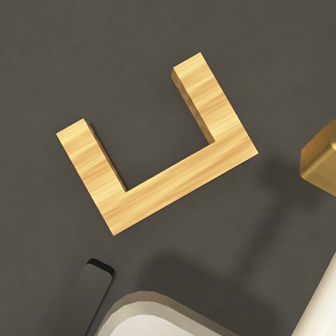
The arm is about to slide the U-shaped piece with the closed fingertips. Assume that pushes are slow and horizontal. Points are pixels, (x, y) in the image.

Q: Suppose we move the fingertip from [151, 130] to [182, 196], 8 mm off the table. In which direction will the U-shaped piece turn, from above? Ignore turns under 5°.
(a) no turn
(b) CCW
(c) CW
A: a

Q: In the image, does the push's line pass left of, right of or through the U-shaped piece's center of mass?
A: Through it

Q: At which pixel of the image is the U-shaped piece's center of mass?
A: [163, 155]

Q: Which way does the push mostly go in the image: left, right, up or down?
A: down
